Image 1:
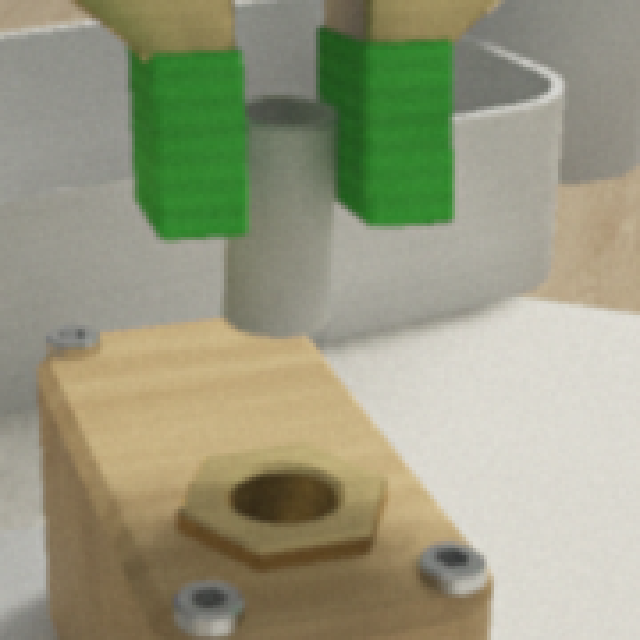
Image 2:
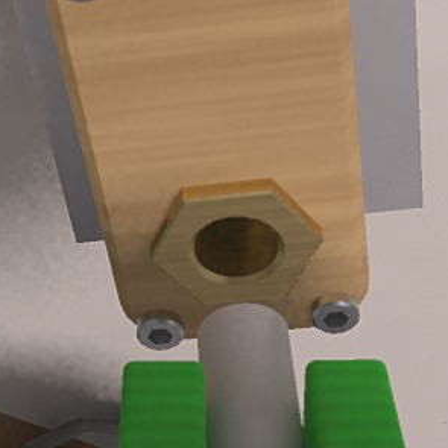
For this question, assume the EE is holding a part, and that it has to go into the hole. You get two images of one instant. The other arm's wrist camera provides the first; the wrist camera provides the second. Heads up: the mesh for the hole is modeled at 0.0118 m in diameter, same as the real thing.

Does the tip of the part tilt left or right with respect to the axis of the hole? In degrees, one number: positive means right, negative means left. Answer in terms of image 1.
-2
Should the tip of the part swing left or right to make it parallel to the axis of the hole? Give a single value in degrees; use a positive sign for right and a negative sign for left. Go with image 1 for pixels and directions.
2
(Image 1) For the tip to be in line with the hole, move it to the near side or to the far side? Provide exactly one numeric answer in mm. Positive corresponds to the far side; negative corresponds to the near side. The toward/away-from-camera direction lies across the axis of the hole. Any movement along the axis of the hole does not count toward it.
-4.9
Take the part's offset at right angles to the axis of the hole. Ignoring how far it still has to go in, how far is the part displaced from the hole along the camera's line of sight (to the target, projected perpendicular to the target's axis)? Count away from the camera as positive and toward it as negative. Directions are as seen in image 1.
+4.9 mm
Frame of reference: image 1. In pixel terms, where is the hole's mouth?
(283, 492)
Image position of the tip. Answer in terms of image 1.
(275, 316)
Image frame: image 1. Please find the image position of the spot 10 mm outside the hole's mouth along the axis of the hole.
(284, 409)
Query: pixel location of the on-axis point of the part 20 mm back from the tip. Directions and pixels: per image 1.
(283, 137)
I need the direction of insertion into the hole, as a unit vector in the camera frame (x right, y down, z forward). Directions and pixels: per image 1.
[0.01, 0.92, 0.39]
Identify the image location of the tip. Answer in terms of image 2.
(242, 334)
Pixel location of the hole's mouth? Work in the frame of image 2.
(236, 251)
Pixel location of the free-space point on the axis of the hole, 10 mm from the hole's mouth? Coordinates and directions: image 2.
(239, 308)
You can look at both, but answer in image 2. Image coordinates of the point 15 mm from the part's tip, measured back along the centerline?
(253, 442)
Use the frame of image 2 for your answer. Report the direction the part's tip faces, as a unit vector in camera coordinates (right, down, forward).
[-0.04, -0.56, 0.83]
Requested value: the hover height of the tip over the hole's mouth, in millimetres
18.5 mm
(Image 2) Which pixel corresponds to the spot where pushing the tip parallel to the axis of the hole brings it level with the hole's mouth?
(236, 224)
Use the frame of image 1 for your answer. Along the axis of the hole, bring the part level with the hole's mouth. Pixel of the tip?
(273, 469)
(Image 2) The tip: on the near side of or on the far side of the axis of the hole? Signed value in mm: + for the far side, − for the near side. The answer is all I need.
-5.1
